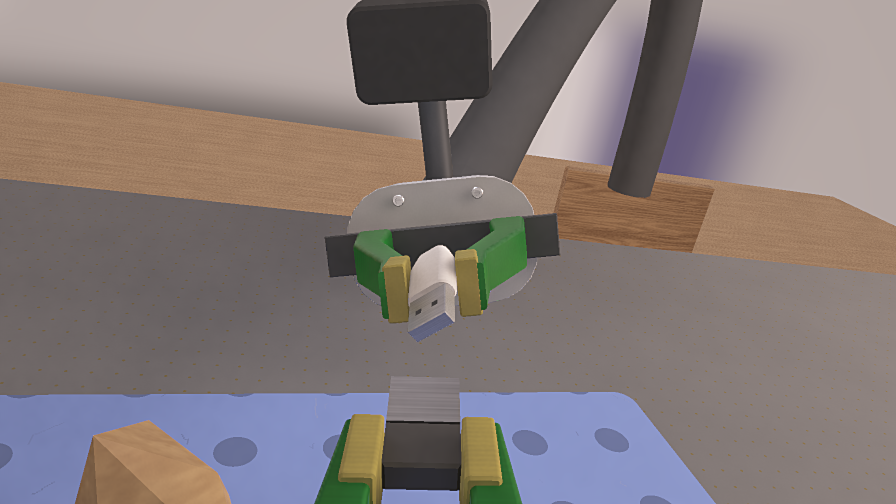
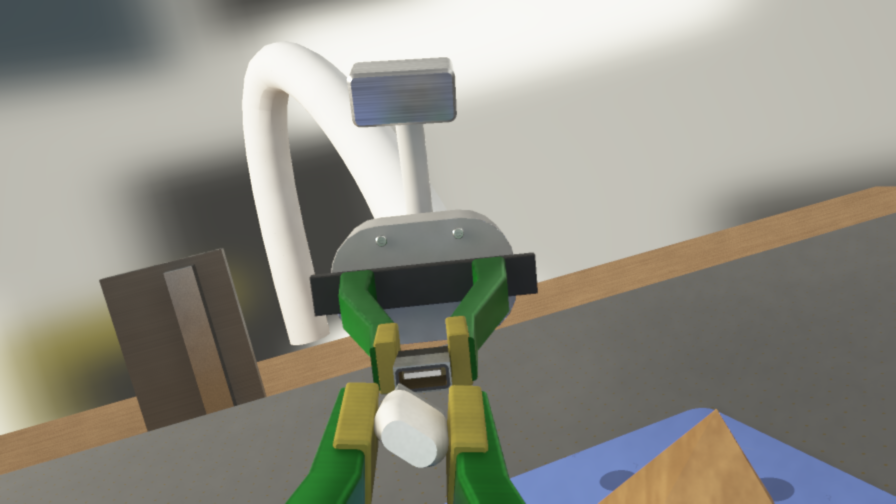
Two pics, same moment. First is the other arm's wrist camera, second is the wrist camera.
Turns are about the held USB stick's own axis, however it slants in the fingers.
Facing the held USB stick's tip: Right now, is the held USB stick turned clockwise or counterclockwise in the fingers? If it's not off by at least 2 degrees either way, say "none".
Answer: counterclockwise

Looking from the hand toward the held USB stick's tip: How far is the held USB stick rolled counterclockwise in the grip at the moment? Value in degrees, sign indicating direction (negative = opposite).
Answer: -30

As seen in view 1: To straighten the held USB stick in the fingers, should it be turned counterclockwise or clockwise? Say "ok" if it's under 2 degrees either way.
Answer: clockwise

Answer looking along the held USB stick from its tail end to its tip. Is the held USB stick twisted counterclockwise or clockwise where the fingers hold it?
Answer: clockwise

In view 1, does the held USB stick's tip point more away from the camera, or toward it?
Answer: toward
